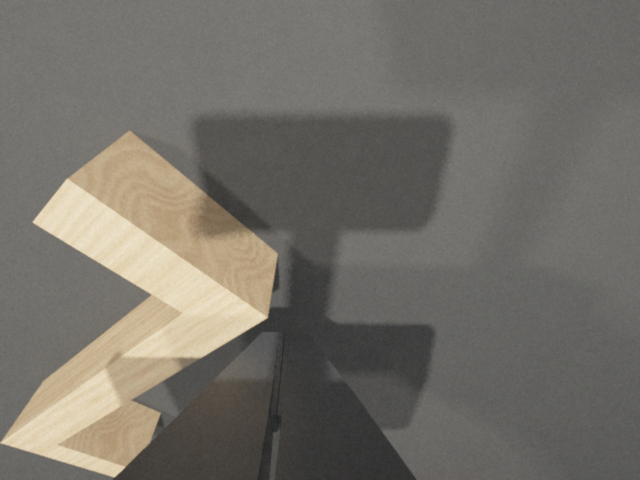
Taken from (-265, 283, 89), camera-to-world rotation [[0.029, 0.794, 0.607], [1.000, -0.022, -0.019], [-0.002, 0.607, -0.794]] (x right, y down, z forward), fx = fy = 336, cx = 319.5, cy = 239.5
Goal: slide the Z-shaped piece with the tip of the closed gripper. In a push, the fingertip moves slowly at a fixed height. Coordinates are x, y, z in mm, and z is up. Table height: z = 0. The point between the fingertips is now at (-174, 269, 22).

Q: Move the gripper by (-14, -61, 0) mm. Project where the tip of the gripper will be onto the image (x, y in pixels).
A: (80, 315)

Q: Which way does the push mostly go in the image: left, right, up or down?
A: left

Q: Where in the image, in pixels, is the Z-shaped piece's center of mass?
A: (124, 358)

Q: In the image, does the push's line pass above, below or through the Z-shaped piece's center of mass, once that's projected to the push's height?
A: Above it

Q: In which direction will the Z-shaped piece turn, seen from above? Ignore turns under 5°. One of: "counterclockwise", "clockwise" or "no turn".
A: counterclockwise
